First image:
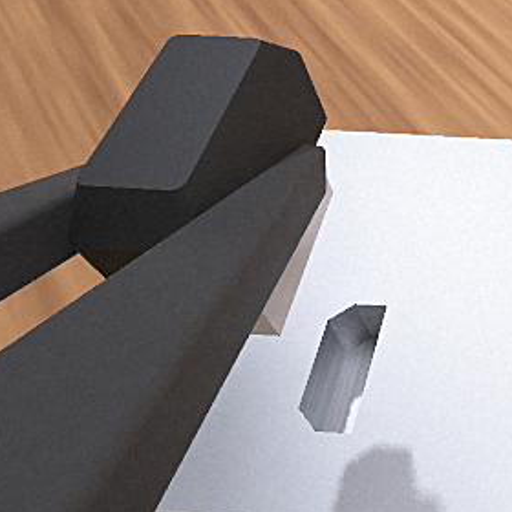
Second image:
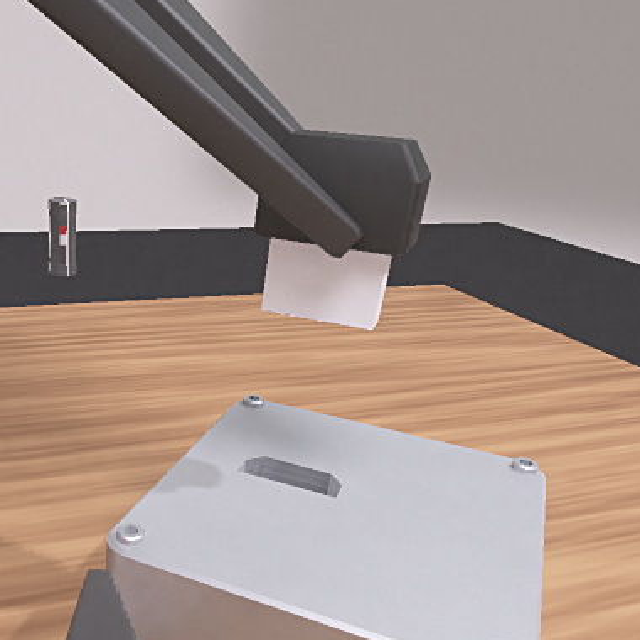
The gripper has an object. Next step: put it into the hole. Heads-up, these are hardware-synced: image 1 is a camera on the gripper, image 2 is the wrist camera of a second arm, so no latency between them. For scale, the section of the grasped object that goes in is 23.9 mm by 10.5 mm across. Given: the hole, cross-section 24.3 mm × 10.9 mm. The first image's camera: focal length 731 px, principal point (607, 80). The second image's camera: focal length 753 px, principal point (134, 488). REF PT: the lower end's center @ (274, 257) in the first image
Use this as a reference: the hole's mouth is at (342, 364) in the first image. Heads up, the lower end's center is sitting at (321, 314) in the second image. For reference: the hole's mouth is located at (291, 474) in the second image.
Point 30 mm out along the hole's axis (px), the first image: (294, 289)
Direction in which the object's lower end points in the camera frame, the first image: [-0.01, 0.68, 0.74]
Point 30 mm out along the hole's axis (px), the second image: (312, 358)
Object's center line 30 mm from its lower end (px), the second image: (347, 165)
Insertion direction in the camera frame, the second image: [-0.05, 0.86, 0.51]
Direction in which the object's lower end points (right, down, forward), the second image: [-0.05, 0.86, 0.51]
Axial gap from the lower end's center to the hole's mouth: 40.1 mm
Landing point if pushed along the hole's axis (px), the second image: (291, 474)
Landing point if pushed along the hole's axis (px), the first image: (342, 363)
